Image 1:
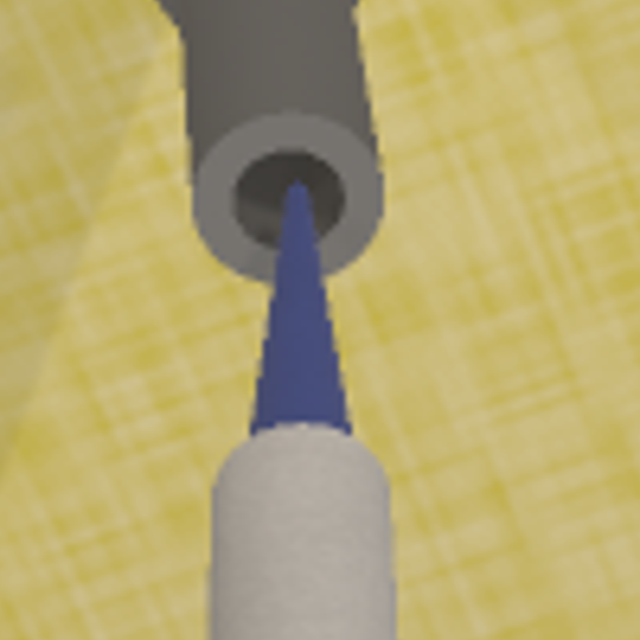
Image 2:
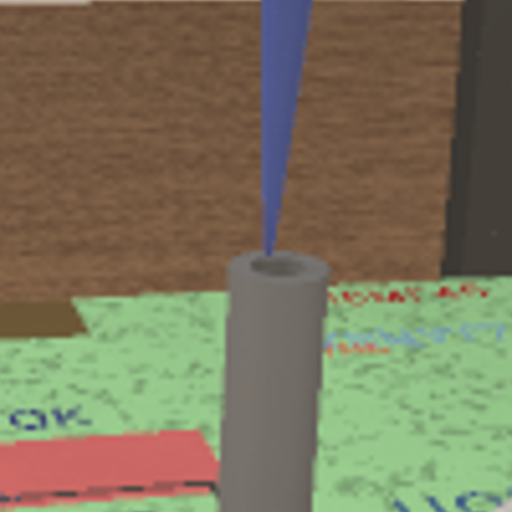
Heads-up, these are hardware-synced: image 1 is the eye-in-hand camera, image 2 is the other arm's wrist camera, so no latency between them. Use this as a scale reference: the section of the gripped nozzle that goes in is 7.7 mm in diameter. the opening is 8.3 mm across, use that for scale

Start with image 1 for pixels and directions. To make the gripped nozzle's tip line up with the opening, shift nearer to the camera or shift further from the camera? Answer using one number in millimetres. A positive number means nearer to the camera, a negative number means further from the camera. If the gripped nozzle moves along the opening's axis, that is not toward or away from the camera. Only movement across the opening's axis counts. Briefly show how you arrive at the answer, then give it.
Image 1: tip at [297, 192], opening at [288, 200]
Image 2: tip at [268, 253], opening at [279, 266]
Let g be the gap along the axis, d the offset away from image 1's camera, and s the offset to the right in image 1
s ≈ 0.7 mm
In image 1 it looks -0.5 mm out along the axis: 0.46 g + 0.89 d = -0.5
In image 2 it looks 1.8 mm out along the axis: 0.95 g + 0.13 d + 0.29 s = 1.8
Solving: g = 1.9 mm, d = -1.5 mm
So: -1.5

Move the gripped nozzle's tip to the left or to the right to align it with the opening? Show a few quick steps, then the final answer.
Tip at [297, 192], opening at [288, 200]
Gap along the axis ≈ 1.9 mm
Pushed straight in, it lands at [296, 180]
Its miss has a component of 9.8 px to the right
Scale that way ≈ 13.56 px/mm
Offset = 9.8 / 13.56 = 0.7 mm
So: Left
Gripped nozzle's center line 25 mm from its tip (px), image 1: [299, 364]
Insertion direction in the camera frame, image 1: [-0.07, -0.43, 0.90]
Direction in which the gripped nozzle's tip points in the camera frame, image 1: [-0.02, -0.44, 0.90]
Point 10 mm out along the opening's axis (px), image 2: [283, 199]
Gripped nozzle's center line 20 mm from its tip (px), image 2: [278, 118]
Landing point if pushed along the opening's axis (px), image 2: [267, 266]
